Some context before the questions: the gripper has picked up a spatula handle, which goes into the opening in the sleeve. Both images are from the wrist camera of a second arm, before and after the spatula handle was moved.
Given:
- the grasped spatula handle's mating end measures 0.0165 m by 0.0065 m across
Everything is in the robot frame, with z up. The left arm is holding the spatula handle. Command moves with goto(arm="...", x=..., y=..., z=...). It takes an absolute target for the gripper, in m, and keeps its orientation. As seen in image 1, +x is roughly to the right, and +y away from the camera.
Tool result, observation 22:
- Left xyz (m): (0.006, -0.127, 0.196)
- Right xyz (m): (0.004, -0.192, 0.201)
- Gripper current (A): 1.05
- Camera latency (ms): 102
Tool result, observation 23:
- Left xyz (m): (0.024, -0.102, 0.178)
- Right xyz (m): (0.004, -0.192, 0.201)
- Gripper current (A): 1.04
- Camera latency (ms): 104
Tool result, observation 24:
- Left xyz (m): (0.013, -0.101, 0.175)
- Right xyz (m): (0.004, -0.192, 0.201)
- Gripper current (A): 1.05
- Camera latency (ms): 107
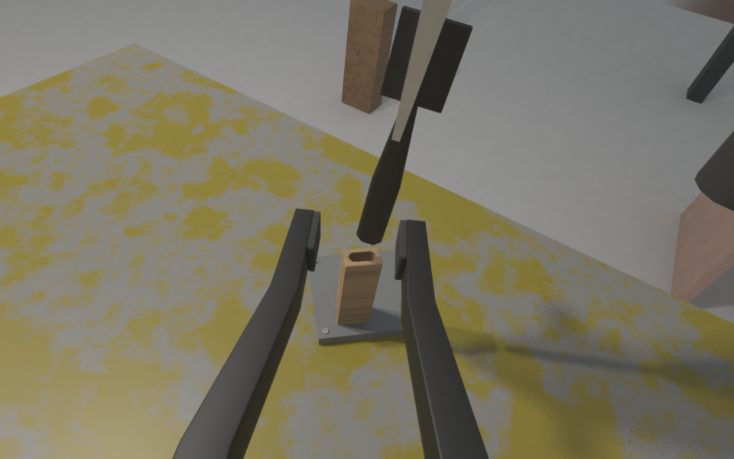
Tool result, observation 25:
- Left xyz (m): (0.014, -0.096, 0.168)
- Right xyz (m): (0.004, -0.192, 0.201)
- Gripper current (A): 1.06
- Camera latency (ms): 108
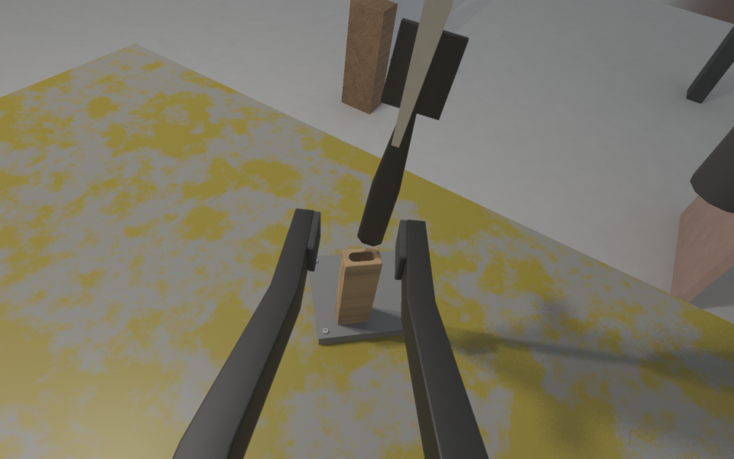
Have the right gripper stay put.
goto(arm="right", x=0.004, y=-0.192, z=0.201)

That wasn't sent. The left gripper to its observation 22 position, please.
goto(arm="left", x=0.006, y=-0.127, z=0.196)
